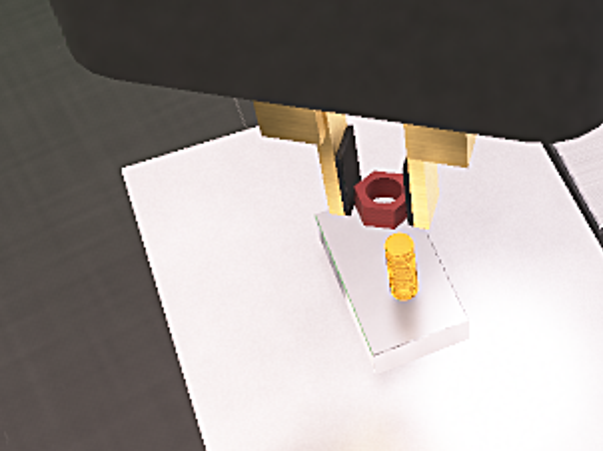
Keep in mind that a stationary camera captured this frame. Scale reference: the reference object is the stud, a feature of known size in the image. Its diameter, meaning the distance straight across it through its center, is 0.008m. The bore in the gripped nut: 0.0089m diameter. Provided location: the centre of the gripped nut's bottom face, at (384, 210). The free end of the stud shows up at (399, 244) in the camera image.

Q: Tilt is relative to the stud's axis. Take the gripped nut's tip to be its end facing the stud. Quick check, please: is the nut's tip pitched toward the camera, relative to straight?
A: Yes
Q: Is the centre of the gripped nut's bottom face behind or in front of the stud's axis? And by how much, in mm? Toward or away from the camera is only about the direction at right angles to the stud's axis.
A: 7.5 mm in front
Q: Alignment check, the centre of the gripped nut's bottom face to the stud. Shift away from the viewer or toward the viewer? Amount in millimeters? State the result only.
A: 7.5 mm away
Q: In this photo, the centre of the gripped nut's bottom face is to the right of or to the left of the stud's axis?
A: left
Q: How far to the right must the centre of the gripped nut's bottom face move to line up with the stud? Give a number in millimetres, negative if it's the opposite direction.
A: 2.6
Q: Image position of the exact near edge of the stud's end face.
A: (400, 255)
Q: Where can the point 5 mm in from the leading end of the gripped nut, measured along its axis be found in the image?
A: (384, 195)
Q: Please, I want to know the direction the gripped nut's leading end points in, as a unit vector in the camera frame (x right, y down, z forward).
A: [-0.09, 0.74, 0.67]
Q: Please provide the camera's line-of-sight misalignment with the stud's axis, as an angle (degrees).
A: 35
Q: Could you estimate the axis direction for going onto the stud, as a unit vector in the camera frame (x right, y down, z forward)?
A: [-0.03, 0.62, 0.78]
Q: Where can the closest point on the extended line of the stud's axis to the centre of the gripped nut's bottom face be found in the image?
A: (391, 184)
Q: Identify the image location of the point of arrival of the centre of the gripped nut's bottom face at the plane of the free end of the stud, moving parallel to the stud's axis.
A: (392, 268)
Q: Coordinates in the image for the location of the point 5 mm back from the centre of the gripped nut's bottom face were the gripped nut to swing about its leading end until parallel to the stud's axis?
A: (382, 198)
